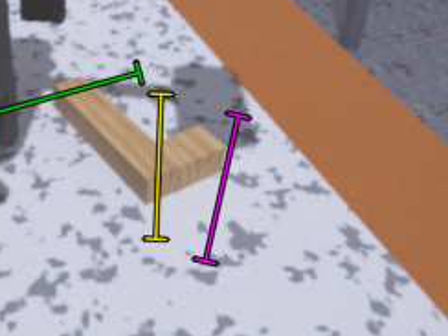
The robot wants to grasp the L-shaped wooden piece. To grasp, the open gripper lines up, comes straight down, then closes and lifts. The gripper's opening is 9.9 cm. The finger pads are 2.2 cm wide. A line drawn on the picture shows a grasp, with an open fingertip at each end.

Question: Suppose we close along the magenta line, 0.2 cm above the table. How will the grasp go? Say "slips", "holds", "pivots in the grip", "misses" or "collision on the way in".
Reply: slips
